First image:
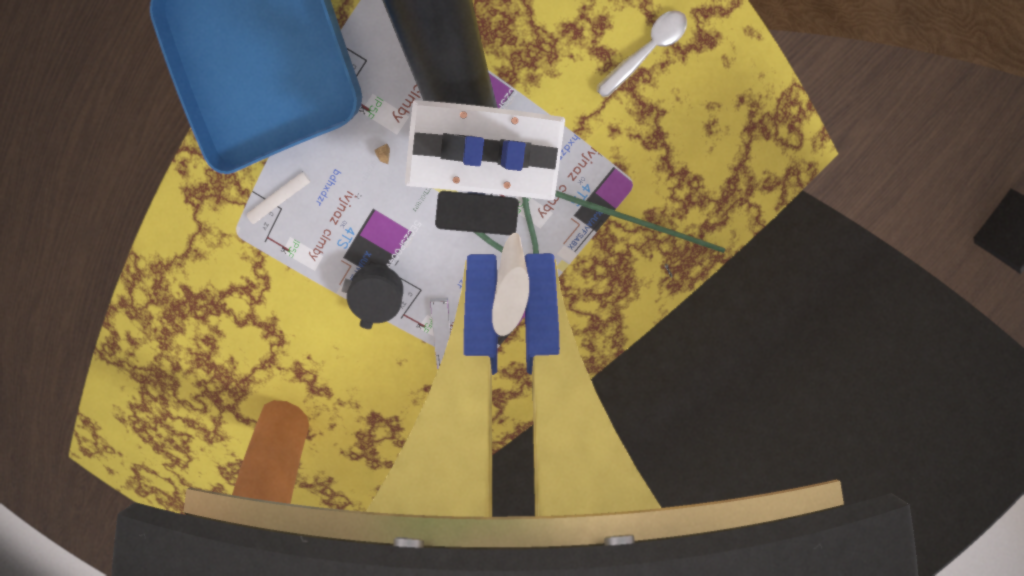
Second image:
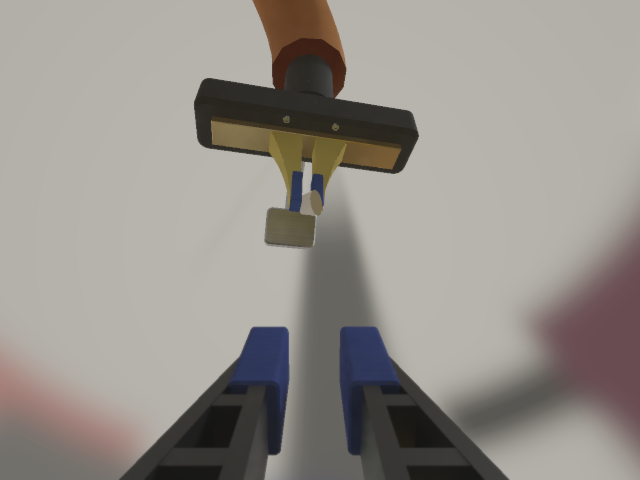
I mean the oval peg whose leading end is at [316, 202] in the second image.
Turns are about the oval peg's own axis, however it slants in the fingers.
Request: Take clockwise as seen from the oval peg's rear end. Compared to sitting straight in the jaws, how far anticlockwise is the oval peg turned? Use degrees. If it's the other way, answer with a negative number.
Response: -17.0
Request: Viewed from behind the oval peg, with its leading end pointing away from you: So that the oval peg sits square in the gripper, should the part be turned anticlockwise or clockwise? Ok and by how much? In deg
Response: 17.0° anticlockwise
